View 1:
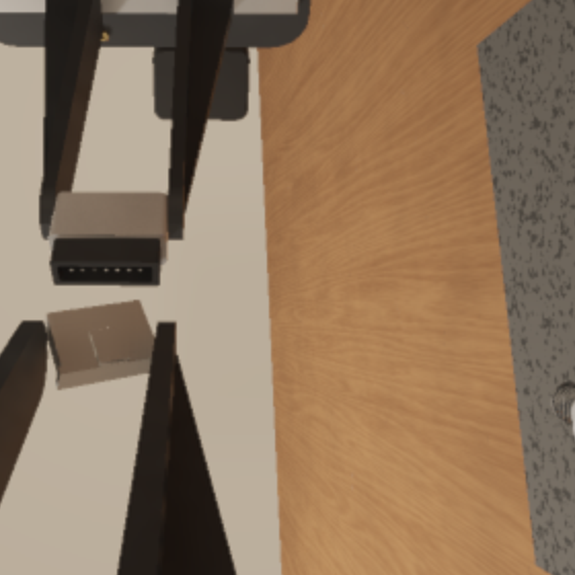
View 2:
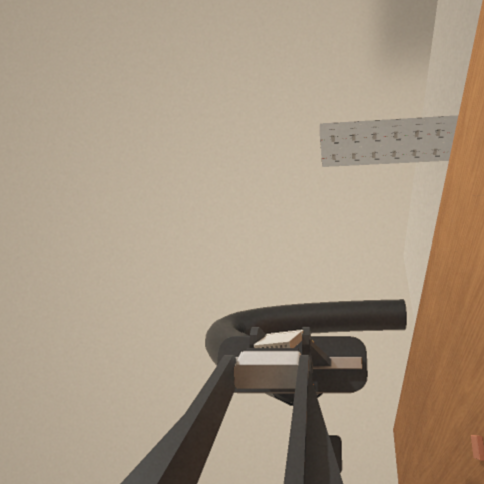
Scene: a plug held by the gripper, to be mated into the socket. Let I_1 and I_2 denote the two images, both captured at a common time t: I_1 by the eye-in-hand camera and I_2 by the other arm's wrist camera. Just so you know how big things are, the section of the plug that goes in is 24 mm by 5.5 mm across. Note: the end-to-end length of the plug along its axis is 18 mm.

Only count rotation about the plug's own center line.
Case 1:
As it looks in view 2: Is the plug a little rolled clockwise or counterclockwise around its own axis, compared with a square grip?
counterclockwise
